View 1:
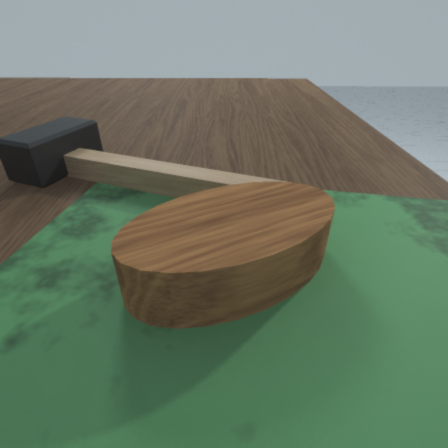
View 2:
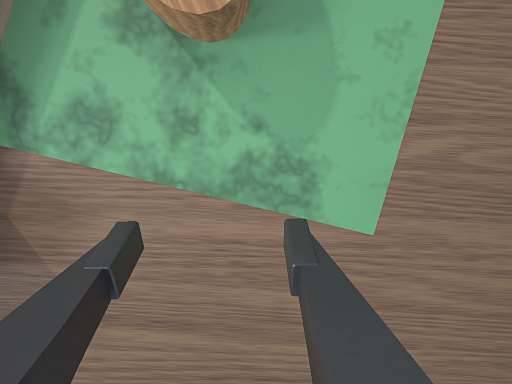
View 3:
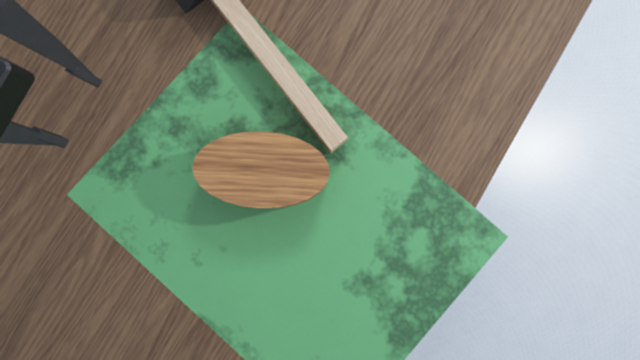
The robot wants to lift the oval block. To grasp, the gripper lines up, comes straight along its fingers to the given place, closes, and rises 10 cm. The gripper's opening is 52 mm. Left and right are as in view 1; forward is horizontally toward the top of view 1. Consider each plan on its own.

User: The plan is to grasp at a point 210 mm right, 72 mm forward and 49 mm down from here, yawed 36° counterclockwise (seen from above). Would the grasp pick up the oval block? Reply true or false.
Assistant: false

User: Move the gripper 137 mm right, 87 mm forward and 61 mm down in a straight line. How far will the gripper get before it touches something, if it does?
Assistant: About 121 mm

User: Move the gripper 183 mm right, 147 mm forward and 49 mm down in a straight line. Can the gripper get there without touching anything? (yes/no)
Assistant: yes

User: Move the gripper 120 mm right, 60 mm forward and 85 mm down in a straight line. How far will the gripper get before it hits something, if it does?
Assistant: About 114 mm

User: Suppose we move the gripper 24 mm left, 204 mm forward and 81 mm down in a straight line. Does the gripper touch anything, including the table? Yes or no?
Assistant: Yes
